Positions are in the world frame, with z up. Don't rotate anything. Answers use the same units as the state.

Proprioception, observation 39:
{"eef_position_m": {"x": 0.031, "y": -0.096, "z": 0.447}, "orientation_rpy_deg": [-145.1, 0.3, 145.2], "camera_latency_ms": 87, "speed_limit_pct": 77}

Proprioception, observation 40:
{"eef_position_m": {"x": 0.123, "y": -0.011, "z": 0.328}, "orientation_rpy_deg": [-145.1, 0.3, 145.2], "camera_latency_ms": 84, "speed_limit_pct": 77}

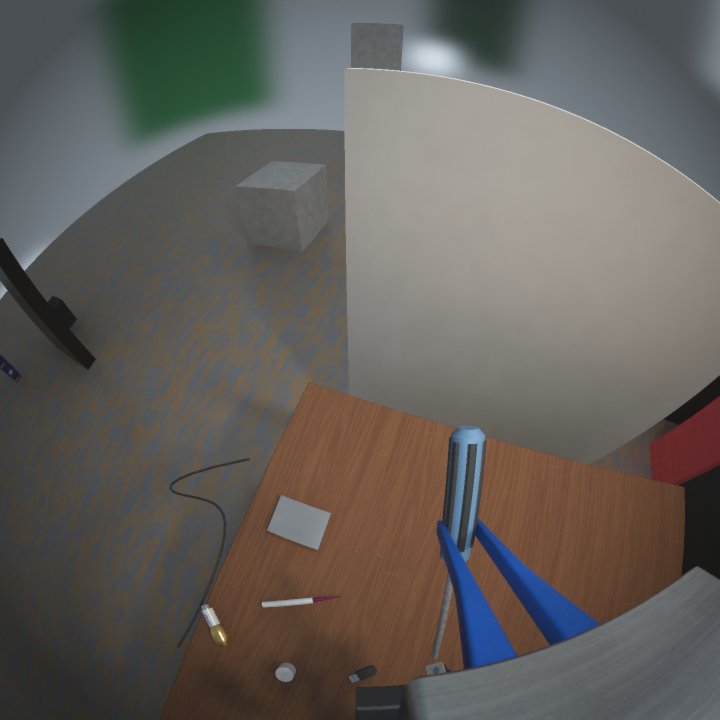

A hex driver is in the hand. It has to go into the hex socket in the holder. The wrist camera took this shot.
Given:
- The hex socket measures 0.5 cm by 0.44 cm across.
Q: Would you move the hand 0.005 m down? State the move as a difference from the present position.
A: {"x": 0.000, "y": 0.000, "z": -0.005}
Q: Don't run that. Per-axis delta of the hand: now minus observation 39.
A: {"x": 0.092, "y": 0.085, "z": -0.119}
